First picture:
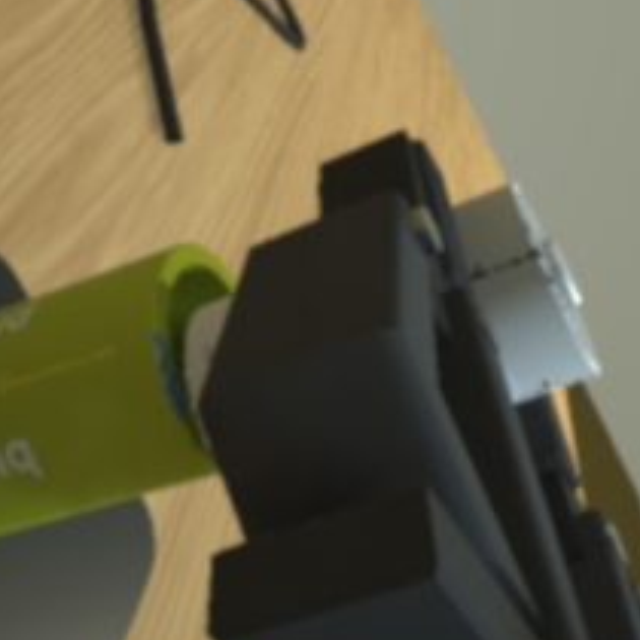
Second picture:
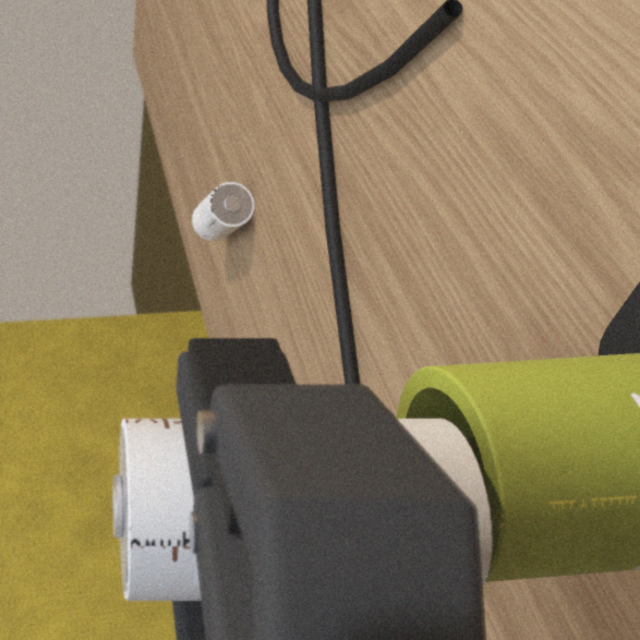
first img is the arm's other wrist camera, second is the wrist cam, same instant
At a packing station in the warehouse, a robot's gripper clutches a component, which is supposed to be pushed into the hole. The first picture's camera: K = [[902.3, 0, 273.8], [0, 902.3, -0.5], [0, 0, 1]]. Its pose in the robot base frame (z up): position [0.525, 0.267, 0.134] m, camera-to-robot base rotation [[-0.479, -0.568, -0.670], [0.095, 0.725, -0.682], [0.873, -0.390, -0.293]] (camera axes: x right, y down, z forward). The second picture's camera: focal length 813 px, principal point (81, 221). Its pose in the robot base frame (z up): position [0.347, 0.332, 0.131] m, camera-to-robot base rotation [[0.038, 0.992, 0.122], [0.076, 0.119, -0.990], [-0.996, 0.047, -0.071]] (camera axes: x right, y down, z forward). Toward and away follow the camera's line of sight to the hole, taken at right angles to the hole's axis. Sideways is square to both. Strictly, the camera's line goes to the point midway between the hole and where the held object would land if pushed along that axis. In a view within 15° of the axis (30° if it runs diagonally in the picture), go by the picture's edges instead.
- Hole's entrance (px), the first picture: (216, 349)
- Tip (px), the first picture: (229, 396)
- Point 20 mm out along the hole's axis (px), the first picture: (332, 311)
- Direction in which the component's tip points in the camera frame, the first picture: [-0.88, 0.42, 0.21]
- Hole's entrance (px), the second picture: (441, 470)
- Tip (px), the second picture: (451, 506)
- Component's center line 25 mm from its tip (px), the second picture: (286, 506)
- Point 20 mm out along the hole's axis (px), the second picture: (321, 479)
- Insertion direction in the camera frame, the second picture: [1.00, -0.05, 0.07]
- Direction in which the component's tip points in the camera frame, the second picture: [1.00, 0.00, 0.00]
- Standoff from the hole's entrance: 2.9 mm
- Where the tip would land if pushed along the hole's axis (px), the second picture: (469, 504)
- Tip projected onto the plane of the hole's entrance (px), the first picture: (212, 401)
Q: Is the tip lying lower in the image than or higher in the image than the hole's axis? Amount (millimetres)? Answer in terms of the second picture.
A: Lower, 5.3 mm
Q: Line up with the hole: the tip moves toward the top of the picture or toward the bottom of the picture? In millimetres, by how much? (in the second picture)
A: Up, 5.3 mm
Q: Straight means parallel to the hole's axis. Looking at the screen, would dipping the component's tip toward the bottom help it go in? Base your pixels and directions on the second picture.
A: No
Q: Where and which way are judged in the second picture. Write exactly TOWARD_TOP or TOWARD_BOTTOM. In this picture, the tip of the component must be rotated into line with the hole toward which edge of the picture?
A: TOWARD_TOP
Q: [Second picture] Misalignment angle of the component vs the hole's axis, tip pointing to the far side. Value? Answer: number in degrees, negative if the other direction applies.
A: -3
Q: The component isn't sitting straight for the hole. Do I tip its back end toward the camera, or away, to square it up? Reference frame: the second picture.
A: Toward
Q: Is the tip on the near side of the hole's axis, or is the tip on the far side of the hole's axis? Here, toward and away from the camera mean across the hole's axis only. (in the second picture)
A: Near side
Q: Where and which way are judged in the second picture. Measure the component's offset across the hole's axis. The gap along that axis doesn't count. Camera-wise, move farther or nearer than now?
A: Farther
